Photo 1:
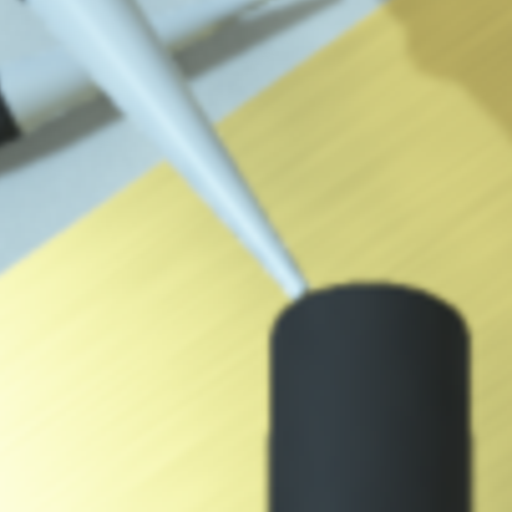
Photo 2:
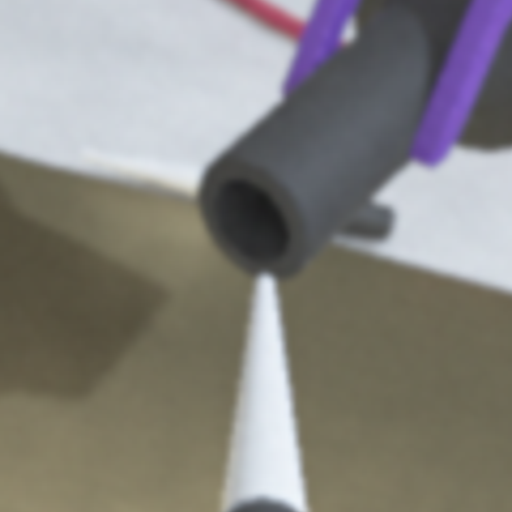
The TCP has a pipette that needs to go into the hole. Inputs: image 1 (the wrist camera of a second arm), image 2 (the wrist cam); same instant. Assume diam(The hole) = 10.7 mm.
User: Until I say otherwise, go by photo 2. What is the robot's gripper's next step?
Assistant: Tilt the pipette's tail end 26° toward the top of the picture and 23° to the far side, pivoting on its tip. Move the pipette 6.0 mm toward the top of the picture and 1.1 mm to the far side. Then push it straight in.
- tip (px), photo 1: (303, 295)
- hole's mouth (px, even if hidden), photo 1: (370, 333)
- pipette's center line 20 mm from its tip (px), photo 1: (175, 123)
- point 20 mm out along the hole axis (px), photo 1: (370, 125)
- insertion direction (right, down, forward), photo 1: [0.00, 0.94, -0.34]
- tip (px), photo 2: (264, 282)
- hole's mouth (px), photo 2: (250, 221)
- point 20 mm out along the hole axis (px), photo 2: (147, 317)
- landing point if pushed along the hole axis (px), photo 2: (289, 257)
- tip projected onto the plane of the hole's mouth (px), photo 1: (303, 351)

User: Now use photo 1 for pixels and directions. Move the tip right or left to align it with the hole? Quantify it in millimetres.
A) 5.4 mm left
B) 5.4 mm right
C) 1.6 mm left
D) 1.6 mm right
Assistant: B
